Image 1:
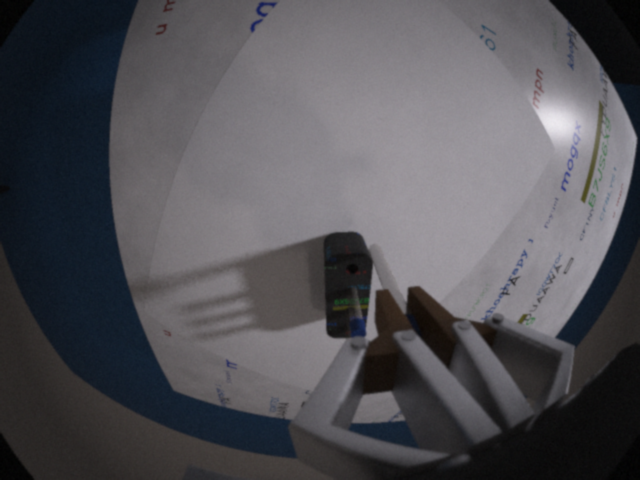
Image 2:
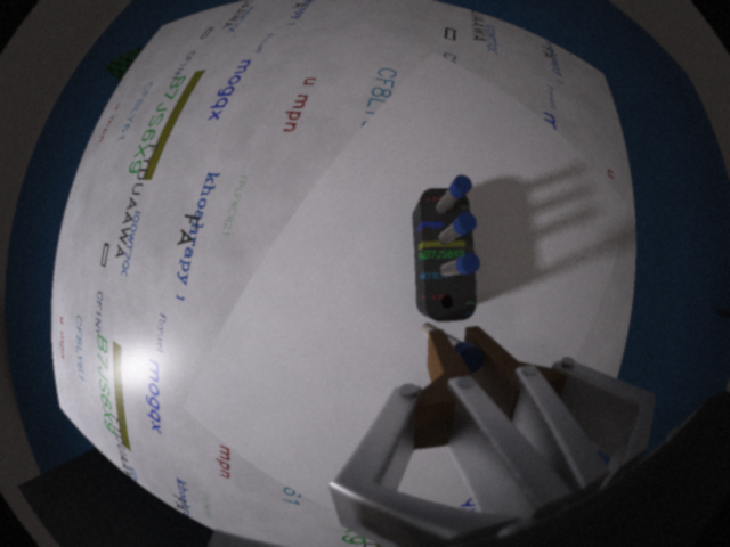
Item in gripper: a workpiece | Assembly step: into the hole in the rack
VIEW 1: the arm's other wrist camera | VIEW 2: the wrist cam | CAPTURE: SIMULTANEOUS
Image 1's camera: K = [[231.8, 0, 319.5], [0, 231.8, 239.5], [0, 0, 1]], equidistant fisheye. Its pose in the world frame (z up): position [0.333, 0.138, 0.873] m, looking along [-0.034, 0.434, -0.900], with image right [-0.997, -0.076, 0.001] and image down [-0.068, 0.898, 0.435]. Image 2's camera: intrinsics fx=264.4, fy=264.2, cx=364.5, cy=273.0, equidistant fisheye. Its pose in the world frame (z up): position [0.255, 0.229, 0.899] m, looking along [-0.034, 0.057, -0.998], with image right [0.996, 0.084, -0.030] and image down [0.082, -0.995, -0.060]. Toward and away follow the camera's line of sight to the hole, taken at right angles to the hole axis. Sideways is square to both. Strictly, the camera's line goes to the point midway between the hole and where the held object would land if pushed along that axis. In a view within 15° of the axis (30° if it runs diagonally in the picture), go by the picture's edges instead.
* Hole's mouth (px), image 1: (352, 269)
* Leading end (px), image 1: (374, 248)
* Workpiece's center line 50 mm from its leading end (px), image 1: (393, 295)
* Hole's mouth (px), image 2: (448, 301)
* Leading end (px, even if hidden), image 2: (426, 328)
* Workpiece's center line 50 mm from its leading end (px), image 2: (449, 344)
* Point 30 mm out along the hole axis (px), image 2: (463, 304)
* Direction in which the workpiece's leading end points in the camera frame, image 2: [0.03, 0.06, 1.00]
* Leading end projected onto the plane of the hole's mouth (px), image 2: (426, 328)
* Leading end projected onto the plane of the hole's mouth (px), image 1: (373, 248)
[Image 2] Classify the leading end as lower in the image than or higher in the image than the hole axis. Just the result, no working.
Lower
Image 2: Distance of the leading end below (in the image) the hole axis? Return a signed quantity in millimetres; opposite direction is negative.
20.8
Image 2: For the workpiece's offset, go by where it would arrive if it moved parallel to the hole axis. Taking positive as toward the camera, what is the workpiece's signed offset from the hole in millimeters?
+6.6 mm
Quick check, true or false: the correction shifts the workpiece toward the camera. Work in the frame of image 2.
False
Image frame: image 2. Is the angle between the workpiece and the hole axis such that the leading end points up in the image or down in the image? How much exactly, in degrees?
Down, 0.1 degrees
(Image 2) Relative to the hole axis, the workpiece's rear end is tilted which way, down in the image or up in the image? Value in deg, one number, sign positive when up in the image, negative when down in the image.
0.1
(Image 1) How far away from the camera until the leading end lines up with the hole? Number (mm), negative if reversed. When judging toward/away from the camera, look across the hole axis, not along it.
11.1
